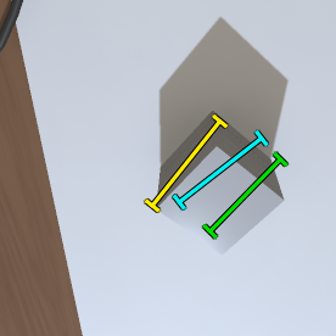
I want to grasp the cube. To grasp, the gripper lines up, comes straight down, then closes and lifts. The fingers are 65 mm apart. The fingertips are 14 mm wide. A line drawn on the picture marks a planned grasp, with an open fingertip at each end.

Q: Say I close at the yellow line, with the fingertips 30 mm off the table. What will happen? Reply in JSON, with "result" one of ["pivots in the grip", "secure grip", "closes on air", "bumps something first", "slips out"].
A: {"result": "secure grip"}
